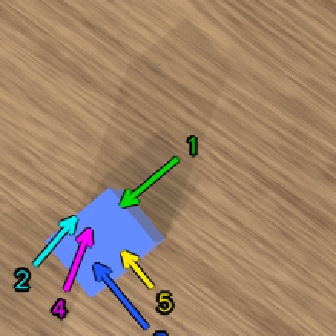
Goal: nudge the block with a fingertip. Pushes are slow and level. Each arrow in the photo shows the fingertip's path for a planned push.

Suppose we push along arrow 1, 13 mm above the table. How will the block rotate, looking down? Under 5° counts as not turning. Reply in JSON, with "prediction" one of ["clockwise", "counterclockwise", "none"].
{"prediction": "counterclockwise"}
